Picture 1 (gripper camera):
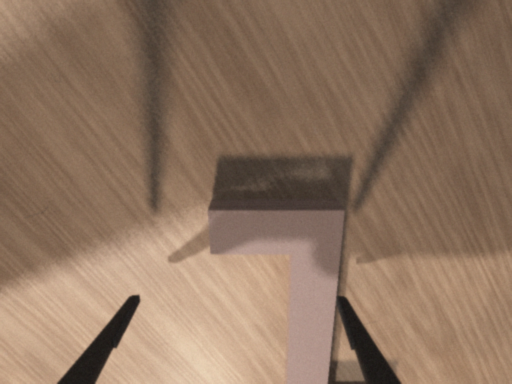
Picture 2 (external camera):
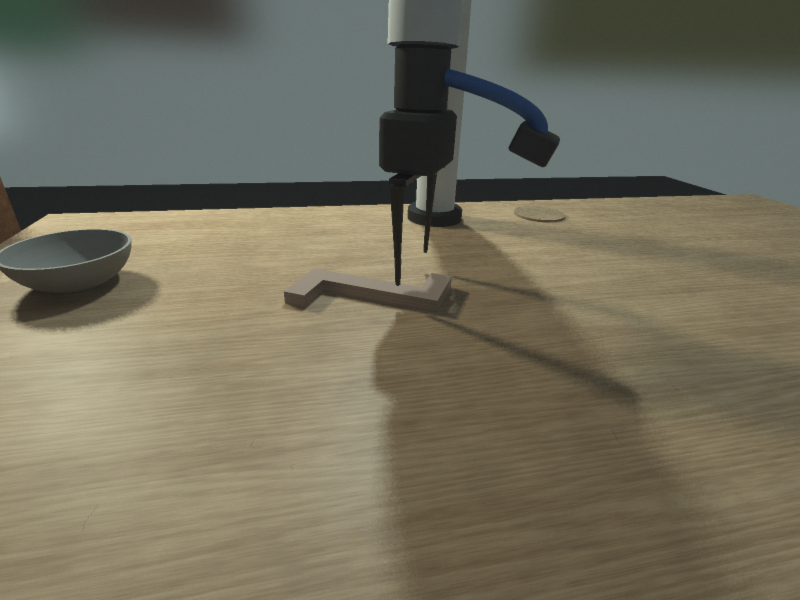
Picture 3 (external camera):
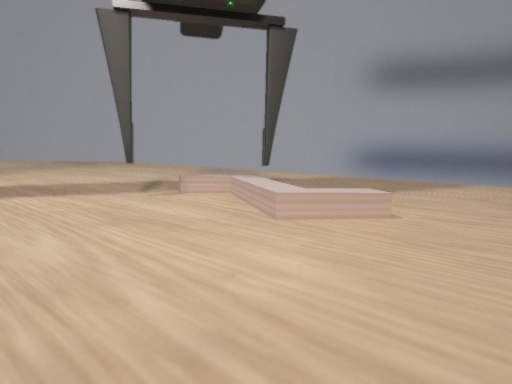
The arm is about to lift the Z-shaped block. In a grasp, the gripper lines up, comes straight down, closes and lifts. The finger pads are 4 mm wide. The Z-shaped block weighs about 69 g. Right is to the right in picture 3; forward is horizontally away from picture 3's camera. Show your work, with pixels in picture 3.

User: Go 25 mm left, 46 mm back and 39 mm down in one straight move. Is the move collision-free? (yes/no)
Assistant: Path of the gripper's tip: (200, 164) to (149, 227)
Height above the table: 23 mm to -16 mm
After 16 mm, a finger hits the Z-shaped block at (254, 179).
Answer: no
